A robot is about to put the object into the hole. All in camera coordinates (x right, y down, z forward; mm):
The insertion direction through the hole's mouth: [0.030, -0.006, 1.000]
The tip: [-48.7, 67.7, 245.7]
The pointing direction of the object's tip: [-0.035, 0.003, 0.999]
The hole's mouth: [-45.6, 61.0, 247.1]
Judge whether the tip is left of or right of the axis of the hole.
Left

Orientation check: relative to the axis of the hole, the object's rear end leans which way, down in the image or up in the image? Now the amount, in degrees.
0°

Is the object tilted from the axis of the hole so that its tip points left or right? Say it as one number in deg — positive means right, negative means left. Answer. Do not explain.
-4

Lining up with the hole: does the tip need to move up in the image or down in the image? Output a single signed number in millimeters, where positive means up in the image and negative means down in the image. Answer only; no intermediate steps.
6.7
